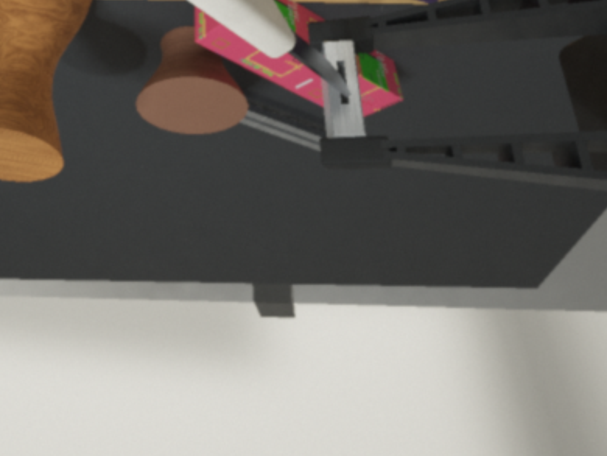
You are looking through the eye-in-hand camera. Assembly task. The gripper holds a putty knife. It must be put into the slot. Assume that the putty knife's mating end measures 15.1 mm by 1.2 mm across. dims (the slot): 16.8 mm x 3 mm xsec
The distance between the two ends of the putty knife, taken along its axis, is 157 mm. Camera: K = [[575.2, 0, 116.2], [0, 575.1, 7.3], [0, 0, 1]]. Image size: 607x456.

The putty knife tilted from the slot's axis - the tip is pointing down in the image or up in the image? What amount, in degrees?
3° down
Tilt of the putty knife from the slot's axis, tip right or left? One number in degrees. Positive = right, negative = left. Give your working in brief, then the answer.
Tip at (344, 83)
50 mm back along its center line: (293, 43)
If it were straight, that would be at (354, 42)
The difference has a component of 60.0 px left
At about 3.58 px/mm, that's 60.0 / 3.58 = 16.8 mm
Its rear end leans asin(16.8 / 50) = 20° that way, so its tip points right
Final answer: +20
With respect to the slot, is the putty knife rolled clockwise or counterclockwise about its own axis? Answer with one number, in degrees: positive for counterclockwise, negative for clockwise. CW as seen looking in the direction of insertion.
+23
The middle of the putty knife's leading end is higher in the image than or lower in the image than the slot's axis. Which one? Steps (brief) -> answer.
Tip at (344, 83), slot at (342, 82)
Gap along the axis ≈ 6.4 mm
Pushed straight in, it lands at (343, 87)
Its miss has a component of 5.9 px down in the image
Scale that way ≈ 2.63 px/mm
Offset = 5.9 / 2.63 = 2.2 mm
Final answer: lower
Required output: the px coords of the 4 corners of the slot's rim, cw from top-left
(336, 60), (344, 60), (349, 104), (341, 104)
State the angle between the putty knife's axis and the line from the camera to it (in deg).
21
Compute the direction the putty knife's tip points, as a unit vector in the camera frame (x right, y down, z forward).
[0.59, 0.34, 0.73]
